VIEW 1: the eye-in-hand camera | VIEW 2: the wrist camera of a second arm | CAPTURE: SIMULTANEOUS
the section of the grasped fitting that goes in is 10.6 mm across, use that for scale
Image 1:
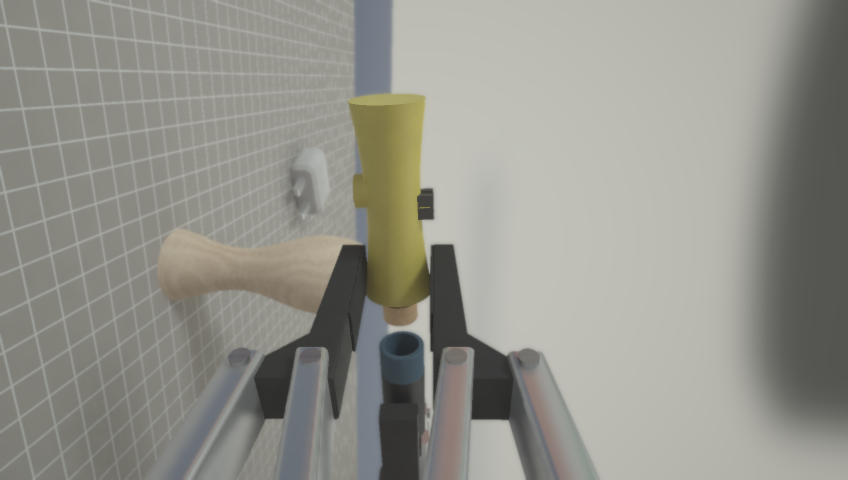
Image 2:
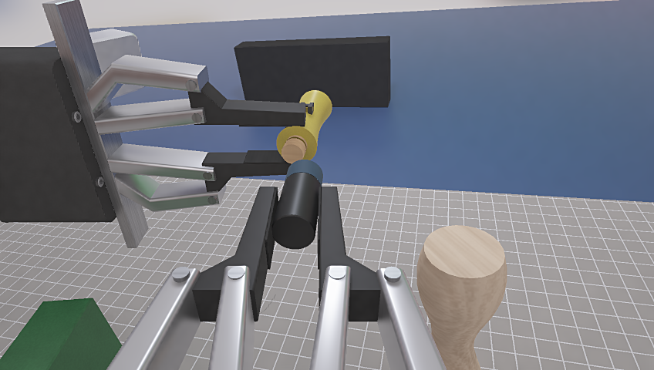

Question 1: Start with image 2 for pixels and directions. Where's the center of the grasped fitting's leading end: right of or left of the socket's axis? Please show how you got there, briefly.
Tip at (292, 154), socket at (305, 174)
Gap along the axis ≈ 16.9 mm
Pushed straight in, it lands at (286, 172)
Its miss has a component of 18.3 px left
Scale that way ≈ 2.36 px/mm
Offset = 18.3 / 2.36 = 7.8 mm
Answer: left

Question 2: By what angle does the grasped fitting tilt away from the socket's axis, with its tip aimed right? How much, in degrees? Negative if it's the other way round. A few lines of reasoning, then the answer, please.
Tip at (292, 154)
50 mm back along its center line: (311, 115)
If it were straight, that would be at (304, 113)
The difference has a component of 7.5 px right
At about 1.77 px/mm, that's 7.5 / 1.77 = 4.2 mm
Its rear end leans asin(4.2 / 50) = 5° that way, so its tip points left
Answer: -5

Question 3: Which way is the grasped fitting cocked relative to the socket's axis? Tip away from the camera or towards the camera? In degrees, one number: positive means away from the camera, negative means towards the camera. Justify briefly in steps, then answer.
Tip at (292, 154)
50 mm back along its center line: (311, 115)
If it were straight, that would be at (304, 113)
The difference has a component of 0.4 px away from the camera
At about 1.64 px/mm, that's 0.4 / 1.64 = 0.2 mm
Its rear end leans asin(0.2 / 50) = 0° that way
Answer: 0

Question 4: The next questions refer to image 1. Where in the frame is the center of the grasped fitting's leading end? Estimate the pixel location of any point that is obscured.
(400, 317)

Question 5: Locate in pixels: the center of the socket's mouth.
(401, 344)

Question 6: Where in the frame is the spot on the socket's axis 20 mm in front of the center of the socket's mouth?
(399, 294)

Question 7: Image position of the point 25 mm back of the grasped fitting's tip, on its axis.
(396, 243)

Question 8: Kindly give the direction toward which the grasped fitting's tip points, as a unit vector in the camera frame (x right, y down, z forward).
[0.04, 0.92, 0.40]

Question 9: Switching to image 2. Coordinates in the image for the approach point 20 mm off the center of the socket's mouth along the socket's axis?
(309, 153)

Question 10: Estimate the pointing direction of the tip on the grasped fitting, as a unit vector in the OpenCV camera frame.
[-0.14, 0.50, -0.85]

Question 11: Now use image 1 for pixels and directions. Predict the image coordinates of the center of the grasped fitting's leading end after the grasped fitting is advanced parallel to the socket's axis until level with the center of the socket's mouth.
(402, 360)
